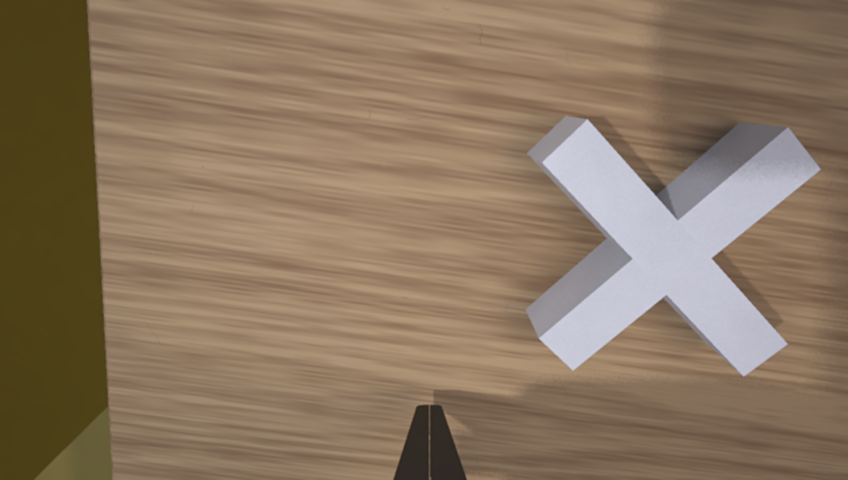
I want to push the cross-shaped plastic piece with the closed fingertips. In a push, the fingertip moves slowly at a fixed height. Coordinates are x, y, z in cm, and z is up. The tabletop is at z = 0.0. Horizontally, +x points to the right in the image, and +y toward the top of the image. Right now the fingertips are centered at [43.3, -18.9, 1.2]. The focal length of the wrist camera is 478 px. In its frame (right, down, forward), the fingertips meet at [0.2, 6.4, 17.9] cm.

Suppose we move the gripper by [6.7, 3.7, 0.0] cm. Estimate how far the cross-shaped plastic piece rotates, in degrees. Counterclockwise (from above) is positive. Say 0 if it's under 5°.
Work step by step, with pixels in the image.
The push goes from [429, 410] to [619, 321].
In the image, it goes mostly right.
The center of mass is at [655, 247].
The push's line passes below the center of mass.
Pushing right, below the center of mass, turns it counterclockwise.
Answer: 16
